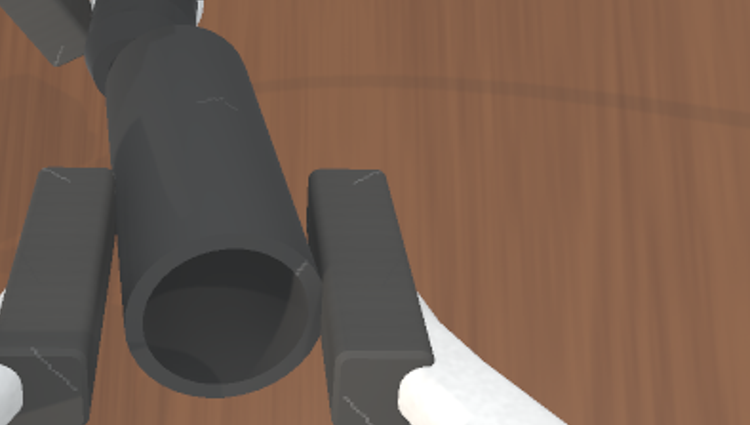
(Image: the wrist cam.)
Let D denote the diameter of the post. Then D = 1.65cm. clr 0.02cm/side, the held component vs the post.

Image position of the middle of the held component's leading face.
[177, 89]
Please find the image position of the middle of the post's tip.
[136, 74]
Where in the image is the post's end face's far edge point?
[132, 108]
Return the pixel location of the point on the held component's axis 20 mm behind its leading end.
[192, 162]
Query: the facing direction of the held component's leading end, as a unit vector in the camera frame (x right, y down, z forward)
[-0.13, -0.40, 0.91]
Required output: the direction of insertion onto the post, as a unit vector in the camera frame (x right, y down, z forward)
[0.03, -0.55, 0.83]
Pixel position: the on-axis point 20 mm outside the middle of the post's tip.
[122, 166]
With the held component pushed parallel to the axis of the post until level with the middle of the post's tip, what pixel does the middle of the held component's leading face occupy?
[178, 73]
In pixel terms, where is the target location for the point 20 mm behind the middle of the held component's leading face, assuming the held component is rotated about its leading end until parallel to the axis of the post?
[168, 185]
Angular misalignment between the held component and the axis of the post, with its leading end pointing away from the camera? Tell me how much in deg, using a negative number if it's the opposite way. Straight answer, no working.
11
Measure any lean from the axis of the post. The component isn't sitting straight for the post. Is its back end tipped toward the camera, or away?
Toward
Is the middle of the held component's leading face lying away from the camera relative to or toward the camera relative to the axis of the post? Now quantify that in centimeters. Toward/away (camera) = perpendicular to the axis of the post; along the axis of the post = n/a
0.12 cm toward
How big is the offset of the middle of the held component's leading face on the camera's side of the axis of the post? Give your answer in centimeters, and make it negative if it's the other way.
0.12
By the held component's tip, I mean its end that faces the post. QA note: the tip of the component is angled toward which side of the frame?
Left
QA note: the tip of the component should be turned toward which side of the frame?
Right
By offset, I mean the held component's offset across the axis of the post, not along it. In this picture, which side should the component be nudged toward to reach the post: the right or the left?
It should be nudged toward the left.
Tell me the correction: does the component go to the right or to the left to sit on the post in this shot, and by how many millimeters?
To the left, 6.1 millimeters
